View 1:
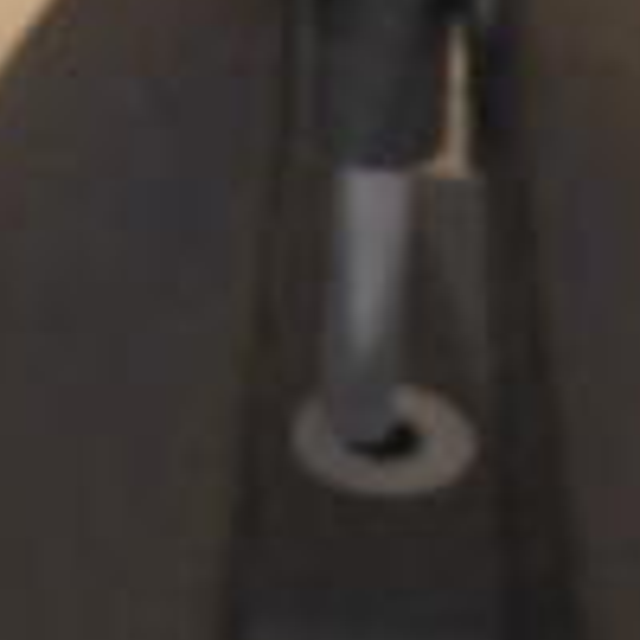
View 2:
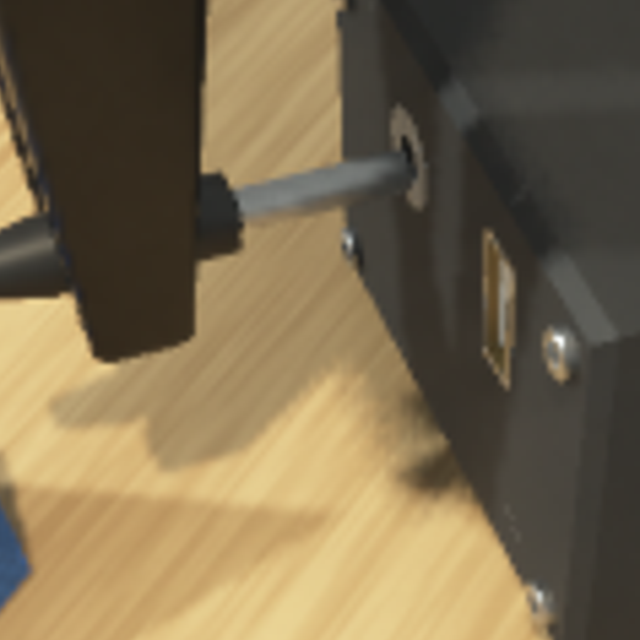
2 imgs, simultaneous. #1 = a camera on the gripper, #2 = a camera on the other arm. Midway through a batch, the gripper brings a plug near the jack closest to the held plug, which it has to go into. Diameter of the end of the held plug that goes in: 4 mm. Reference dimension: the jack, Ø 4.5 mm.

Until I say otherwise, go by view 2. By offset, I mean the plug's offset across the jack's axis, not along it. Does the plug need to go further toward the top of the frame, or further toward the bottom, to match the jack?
Further toward the top

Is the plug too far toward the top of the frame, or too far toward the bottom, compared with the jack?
Too far toward the bottom

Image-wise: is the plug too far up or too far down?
Too far down

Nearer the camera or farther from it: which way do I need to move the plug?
Farther from it.
